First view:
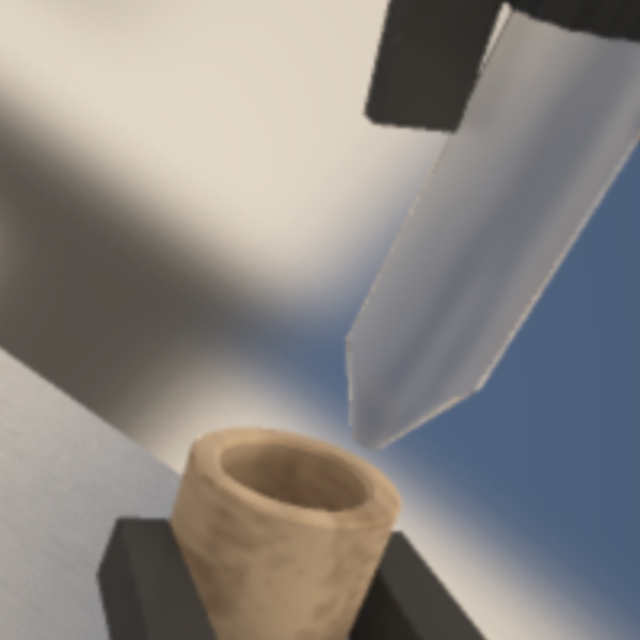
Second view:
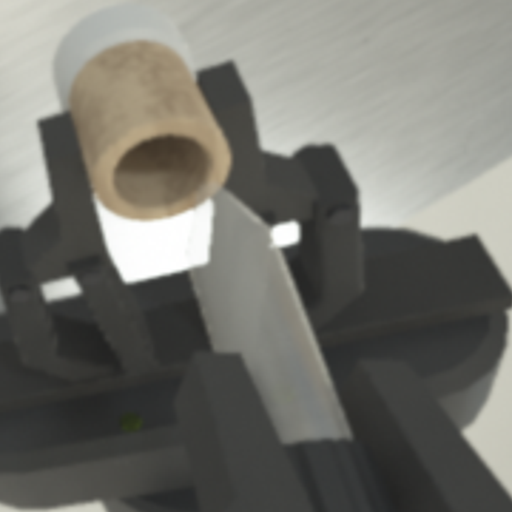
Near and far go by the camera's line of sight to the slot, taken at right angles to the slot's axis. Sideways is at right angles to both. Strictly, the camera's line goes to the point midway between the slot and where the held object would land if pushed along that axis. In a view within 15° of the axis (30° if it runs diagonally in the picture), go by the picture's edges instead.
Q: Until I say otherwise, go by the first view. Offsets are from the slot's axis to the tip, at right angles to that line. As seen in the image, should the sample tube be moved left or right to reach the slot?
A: Left

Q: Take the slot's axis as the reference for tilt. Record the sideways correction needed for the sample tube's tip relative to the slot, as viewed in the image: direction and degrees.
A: Right, 6°

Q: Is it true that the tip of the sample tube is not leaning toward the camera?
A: Yes
